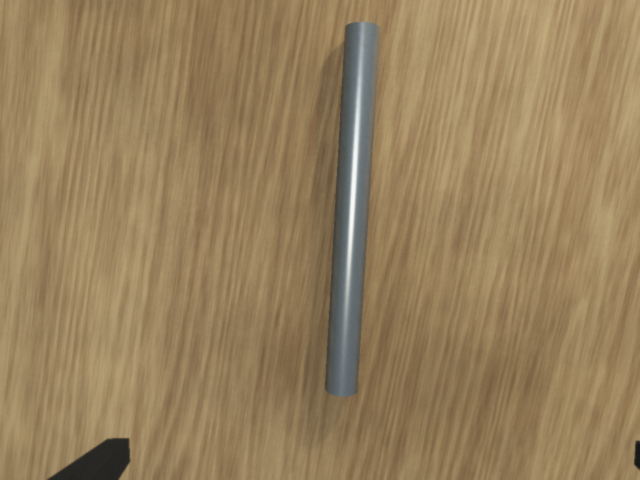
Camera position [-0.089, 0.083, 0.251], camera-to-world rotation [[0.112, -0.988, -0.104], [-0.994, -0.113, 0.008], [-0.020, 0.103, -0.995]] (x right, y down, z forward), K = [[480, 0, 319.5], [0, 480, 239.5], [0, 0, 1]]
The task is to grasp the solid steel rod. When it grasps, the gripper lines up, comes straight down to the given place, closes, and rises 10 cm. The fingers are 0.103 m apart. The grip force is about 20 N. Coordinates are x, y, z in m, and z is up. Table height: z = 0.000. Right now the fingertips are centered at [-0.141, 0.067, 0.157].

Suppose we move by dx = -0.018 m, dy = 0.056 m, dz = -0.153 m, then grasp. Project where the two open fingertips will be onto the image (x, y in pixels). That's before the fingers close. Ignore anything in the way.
[141, 314] and [336, 314]

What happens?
A finger hits the solid steel rod on the way in.
